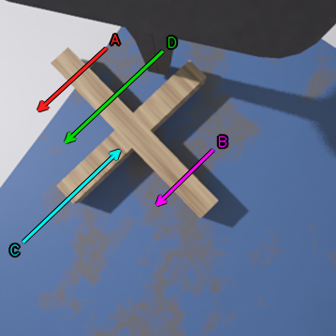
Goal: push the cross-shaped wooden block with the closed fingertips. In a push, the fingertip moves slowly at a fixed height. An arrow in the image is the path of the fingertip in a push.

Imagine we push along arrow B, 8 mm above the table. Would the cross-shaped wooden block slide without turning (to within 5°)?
No
